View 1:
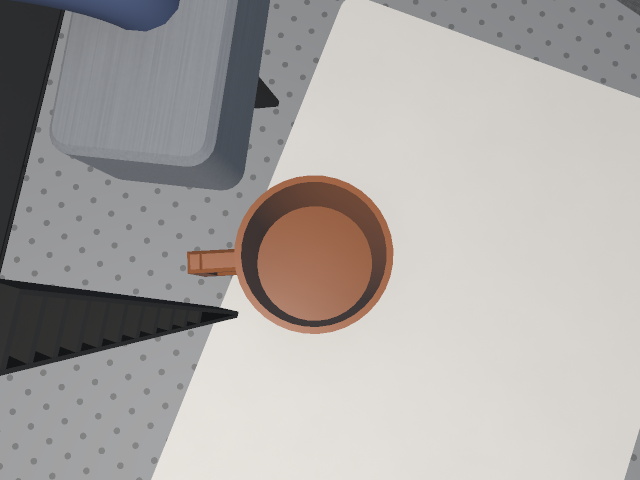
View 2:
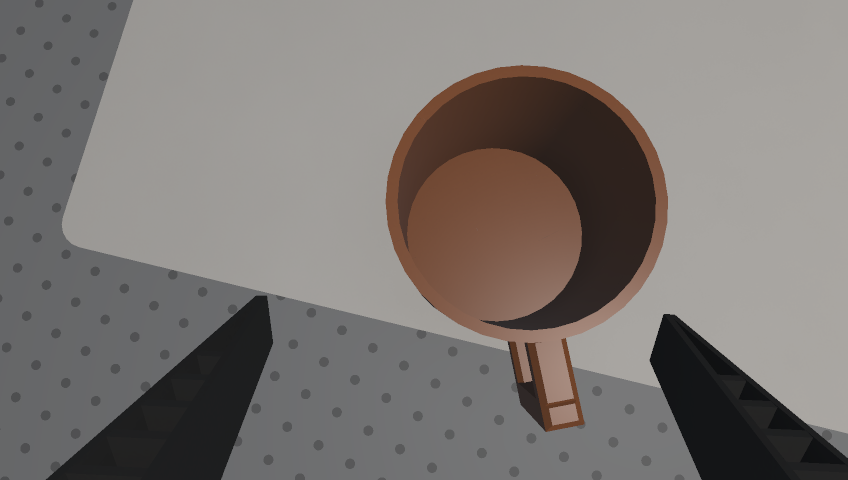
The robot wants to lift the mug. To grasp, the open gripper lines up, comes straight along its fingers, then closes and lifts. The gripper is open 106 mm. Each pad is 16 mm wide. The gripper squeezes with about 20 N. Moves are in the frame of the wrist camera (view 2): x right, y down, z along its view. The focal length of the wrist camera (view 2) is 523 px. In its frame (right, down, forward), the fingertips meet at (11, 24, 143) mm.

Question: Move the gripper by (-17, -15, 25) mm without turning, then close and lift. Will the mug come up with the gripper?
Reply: No
